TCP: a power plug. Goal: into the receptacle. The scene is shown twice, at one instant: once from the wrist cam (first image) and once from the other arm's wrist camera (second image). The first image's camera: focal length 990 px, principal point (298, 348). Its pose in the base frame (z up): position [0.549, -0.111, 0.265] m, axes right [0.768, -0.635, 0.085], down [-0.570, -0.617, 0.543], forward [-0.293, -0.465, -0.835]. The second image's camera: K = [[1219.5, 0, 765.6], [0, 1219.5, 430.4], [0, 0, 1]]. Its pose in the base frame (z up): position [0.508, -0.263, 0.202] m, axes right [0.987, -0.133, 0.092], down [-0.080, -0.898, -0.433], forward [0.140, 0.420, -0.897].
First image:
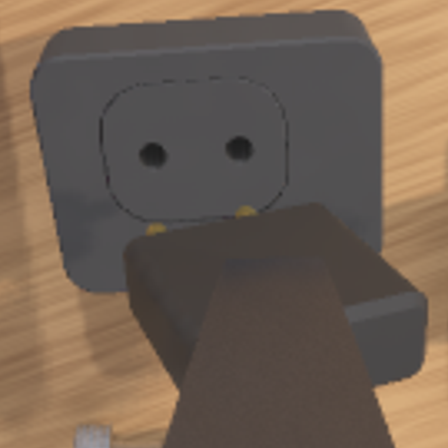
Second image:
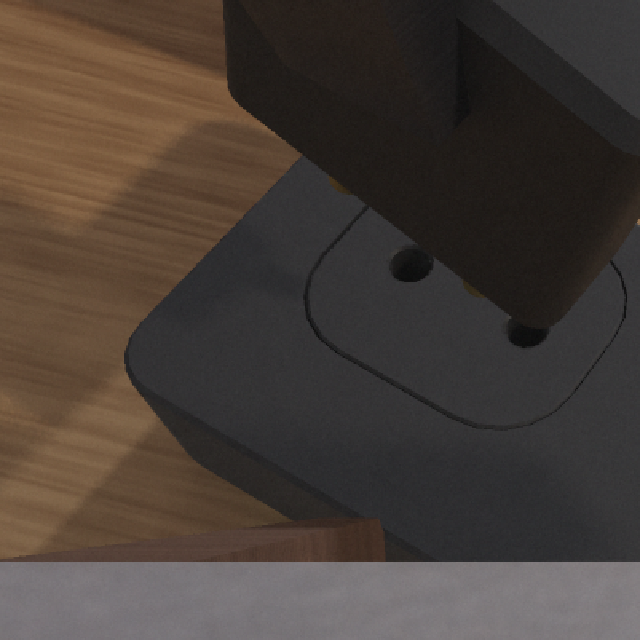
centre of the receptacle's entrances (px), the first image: (195, 153)
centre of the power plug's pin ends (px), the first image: (200, 223)
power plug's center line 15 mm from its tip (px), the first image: (225, 253)
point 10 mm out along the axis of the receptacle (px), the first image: (195, 171)
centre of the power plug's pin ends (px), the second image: (414, 231)
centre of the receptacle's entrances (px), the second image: (467, 295)
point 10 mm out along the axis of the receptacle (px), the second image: (457, 254)
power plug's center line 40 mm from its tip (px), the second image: (464, 46)
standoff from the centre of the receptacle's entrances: 22.7 mm
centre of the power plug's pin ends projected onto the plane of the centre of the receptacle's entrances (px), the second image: (442, 329)
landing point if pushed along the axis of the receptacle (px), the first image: (200, 178)
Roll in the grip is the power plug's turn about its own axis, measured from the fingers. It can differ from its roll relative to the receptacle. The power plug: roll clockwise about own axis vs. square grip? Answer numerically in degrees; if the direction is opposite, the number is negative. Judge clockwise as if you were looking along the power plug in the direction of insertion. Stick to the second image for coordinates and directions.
0.2
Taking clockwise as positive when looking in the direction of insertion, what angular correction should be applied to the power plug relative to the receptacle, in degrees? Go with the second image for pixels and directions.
-1.7°
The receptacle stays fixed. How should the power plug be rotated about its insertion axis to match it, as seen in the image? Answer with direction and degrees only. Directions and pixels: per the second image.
counterclockwise 1.7 degrees
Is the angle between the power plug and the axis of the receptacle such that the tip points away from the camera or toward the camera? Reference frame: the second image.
away
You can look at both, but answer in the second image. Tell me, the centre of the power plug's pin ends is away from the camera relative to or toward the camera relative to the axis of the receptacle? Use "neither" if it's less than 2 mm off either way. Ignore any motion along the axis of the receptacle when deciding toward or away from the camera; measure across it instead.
toward
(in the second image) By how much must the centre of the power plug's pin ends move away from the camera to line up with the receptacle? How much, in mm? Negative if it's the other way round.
4.3
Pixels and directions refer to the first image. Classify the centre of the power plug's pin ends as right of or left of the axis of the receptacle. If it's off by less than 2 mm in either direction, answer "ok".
ok
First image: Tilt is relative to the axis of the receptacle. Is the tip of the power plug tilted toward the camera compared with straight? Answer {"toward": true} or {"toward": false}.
{"toward": false}
